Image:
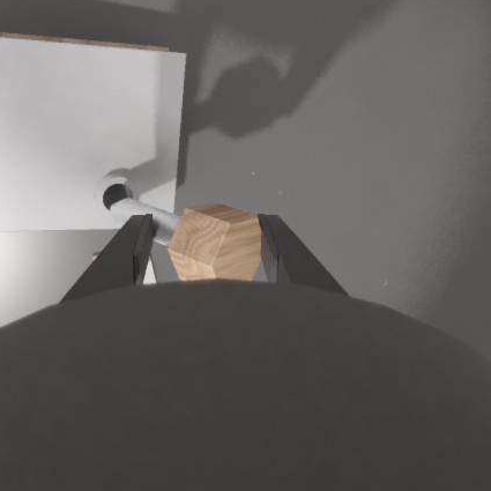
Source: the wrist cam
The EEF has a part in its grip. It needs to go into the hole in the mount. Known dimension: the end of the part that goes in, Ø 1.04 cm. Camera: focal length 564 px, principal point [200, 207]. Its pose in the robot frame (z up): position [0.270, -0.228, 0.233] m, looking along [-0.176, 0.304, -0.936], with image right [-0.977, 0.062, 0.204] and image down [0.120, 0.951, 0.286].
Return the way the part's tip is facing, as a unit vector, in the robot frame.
[0.58, -0.08, -0.81]
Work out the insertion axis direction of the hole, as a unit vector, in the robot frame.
[0.13, -0.02, -0.99]
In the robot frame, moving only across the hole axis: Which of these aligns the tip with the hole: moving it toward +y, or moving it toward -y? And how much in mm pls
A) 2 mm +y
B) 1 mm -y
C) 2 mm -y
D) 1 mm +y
C
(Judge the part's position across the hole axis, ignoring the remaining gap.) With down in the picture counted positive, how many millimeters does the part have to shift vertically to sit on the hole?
-2 mm
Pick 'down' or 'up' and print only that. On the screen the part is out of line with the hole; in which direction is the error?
down
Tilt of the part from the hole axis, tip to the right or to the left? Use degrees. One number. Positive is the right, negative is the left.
-28
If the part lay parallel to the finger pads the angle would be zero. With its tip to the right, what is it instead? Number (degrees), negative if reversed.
-47
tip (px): [114, 208]
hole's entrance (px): [118, 198]
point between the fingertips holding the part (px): [204, 227]
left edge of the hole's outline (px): [102, 199]
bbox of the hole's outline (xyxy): [102, 183, 133, 212]
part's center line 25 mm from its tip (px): [163, 227]
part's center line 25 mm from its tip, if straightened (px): [130, 231]
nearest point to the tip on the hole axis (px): [121, 202]
